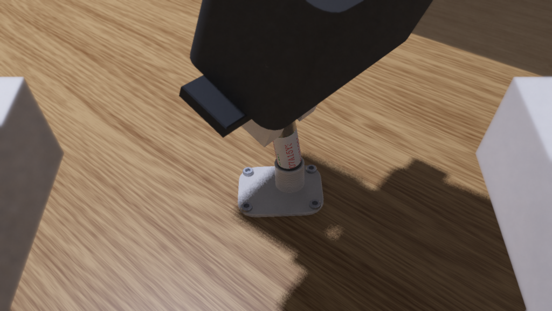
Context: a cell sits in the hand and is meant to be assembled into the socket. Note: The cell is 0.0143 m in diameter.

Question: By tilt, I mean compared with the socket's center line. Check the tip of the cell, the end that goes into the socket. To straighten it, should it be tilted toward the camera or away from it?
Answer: Toward the camera

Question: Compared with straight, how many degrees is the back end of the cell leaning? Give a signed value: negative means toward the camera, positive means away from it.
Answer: -9°

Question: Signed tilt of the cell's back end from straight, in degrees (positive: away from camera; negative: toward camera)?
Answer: -9°

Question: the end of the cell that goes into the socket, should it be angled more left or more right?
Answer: left

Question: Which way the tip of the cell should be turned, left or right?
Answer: It should be turned to the left.
